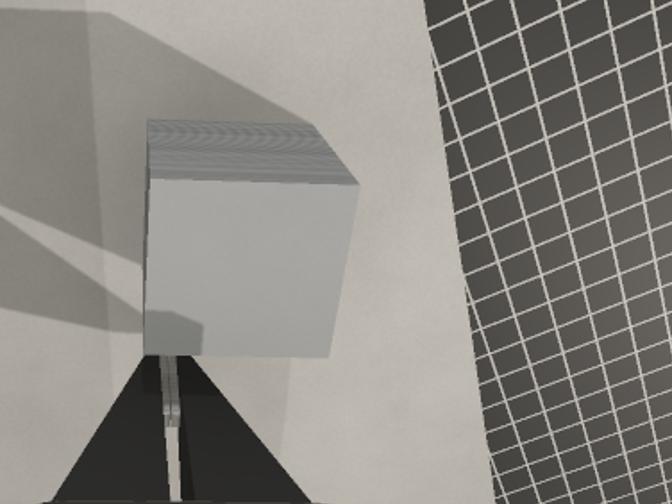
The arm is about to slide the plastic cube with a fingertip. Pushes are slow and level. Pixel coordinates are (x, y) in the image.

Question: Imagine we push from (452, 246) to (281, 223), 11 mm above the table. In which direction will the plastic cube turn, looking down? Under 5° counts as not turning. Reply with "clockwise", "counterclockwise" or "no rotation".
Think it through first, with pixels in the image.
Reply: In the image, it goes mostly left.
The center of mass is at (233, 232). Projected to the push's height, it's at (228, 216).
The push's line passes through the center of mass.
Pushing left, through the center of mass, slides it with almost no turn.
Answer: no rotation
